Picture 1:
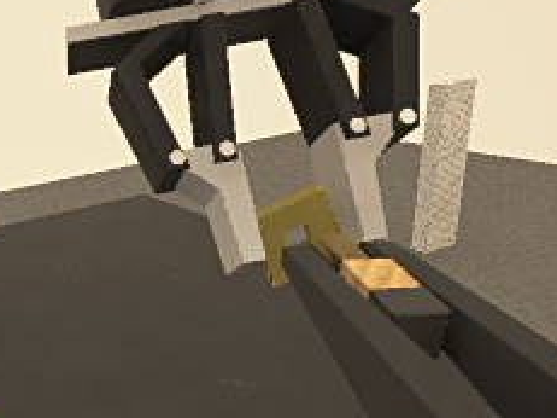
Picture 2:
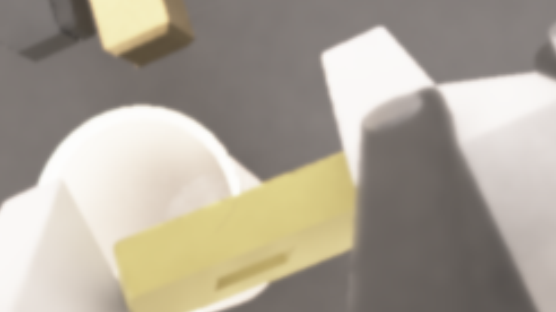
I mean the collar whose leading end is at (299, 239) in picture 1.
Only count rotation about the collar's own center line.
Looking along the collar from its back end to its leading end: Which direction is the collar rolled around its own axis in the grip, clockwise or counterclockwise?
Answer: Clockwise
